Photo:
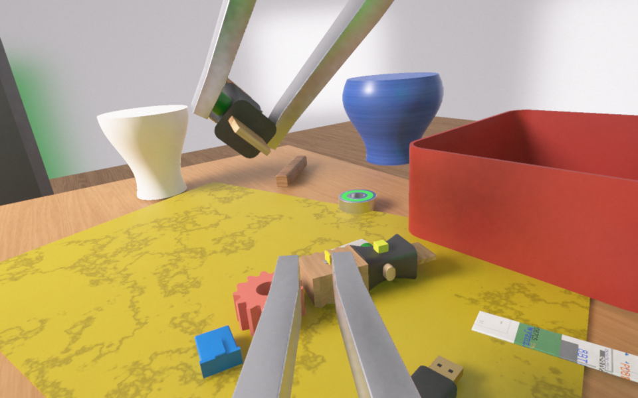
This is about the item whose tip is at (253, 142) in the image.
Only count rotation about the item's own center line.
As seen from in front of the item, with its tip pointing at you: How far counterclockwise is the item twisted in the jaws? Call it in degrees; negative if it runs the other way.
-13
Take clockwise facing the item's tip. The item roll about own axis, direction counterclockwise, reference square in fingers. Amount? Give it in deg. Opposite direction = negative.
-13
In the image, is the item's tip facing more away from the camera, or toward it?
Toward
